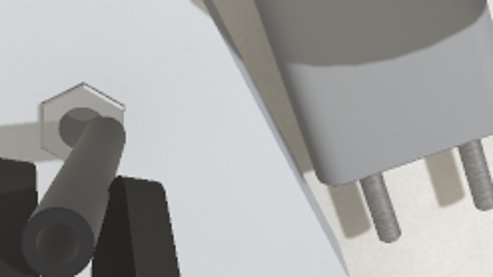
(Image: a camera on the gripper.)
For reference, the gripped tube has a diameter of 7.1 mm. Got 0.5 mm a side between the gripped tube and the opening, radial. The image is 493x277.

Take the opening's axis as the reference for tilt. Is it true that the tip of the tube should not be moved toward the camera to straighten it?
No
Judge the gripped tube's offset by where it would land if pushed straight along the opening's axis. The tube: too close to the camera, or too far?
Too far
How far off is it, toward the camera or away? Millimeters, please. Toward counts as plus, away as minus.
-0.7 mm
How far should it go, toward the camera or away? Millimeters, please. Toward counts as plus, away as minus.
+0.7 mm
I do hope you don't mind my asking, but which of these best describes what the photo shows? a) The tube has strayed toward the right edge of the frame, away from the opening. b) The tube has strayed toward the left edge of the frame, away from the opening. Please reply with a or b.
a
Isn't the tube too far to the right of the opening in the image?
Yes
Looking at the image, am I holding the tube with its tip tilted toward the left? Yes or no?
No
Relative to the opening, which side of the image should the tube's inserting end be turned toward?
Left
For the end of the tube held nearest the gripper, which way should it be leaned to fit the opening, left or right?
right
